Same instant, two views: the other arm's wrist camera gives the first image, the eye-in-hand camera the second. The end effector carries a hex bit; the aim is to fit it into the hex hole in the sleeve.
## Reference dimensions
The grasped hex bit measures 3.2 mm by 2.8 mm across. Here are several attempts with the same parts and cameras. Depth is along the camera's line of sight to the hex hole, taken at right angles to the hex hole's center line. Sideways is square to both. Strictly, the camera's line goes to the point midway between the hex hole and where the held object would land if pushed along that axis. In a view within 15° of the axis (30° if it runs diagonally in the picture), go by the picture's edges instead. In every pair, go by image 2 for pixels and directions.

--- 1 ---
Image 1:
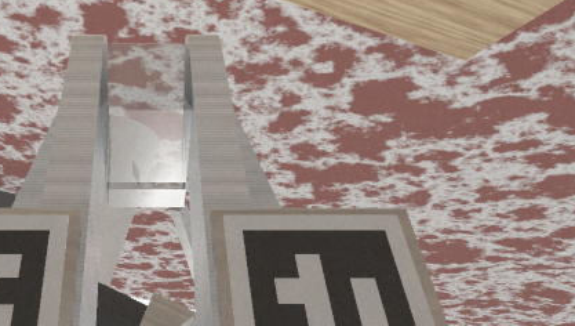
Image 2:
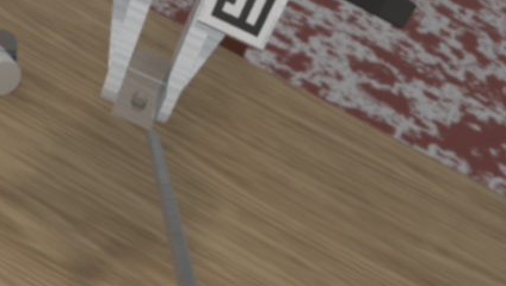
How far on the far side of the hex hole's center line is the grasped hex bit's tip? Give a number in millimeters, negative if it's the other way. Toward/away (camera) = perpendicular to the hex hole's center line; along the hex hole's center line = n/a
1.9
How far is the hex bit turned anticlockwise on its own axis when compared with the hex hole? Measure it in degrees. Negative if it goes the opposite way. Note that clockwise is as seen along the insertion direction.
18.3
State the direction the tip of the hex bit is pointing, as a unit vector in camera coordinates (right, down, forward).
[-0.17, -0.66, 0.73]

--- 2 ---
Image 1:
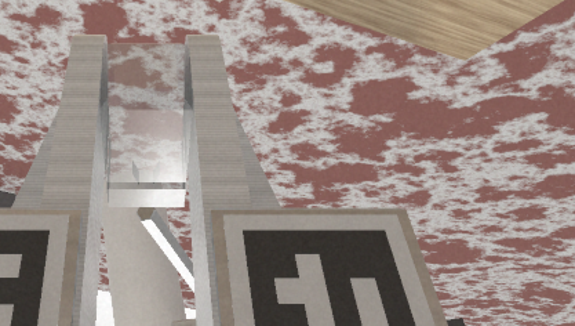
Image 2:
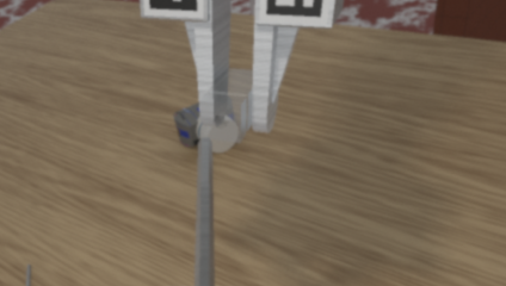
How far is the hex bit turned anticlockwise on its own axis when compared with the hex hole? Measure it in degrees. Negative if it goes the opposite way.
-1.2
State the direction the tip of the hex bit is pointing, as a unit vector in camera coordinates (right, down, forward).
[0.03, -0.63, 0.77]
